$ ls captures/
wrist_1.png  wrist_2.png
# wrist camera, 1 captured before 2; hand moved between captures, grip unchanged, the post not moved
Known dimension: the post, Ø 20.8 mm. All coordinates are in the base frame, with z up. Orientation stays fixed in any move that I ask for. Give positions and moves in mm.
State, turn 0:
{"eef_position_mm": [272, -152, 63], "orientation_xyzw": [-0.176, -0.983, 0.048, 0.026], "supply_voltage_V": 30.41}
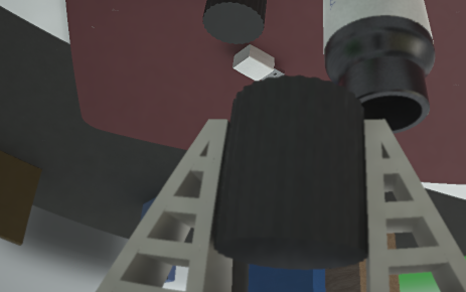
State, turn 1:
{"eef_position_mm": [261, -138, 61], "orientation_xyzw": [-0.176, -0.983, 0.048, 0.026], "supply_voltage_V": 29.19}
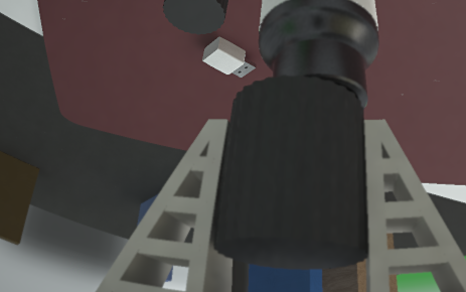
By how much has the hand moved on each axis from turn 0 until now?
[-11, 14, -2]
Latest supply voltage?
29.19 V
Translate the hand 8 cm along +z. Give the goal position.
[261, -138, 141]
